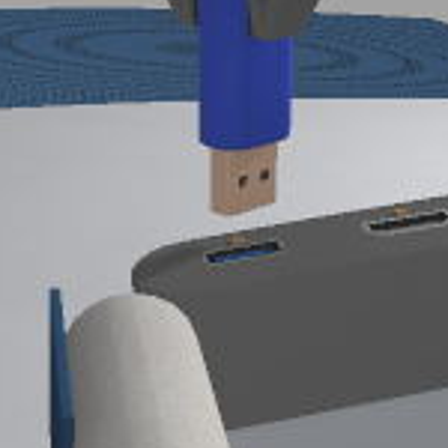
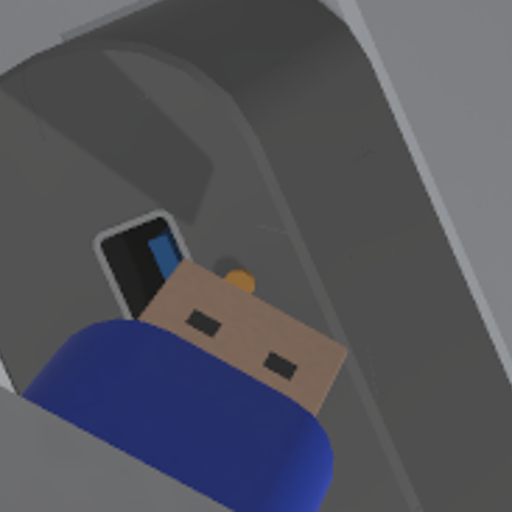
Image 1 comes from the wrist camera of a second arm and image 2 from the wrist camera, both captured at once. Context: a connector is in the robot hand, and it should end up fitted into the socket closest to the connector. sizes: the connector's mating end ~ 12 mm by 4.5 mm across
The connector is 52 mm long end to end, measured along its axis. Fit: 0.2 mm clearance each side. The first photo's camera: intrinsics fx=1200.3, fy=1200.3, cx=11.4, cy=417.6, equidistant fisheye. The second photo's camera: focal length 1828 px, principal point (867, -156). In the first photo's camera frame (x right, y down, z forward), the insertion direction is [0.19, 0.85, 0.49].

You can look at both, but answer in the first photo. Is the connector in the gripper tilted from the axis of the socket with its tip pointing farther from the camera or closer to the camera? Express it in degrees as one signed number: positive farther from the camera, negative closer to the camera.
-2
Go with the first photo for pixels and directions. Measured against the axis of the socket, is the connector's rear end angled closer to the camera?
No
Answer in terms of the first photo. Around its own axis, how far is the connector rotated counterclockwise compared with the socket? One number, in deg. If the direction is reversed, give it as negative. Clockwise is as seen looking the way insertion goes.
34
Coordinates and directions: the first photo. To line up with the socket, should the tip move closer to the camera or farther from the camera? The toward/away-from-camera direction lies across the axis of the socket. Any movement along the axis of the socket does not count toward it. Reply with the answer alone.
Closer
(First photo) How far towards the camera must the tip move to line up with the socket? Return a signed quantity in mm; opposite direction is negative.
7.5
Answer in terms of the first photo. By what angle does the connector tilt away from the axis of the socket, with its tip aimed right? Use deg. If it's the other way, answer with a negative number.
-8
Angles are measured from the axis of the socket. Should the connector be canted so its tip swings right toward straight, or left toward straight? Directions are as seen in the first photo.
Right
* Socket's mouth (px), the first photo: (243, 252)
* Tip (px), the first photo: (243, 207)
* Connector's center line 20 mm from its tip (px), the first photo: (245, 92)
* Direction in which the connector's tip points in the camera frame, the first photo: [0.05, 0.87, 0.48]
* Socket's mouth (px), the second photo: (168, 311)
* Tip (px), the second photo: (251, 328)
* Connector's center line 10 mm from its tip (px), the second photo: (201, 409)
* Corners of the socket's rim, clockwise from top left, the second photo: (97, 240), (164, 214), (239, 381), (173, 407)
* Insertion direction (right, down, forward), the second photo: [0.02, -0.09, 1.00]
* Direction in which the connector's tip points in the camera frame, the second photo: [-0.04, -0.22, 0.98]
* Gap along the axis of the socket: 5.2 mm
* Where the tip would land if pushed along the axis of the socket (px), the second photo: (279, 301)
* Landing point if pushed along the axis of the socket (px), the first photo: (246, 235)
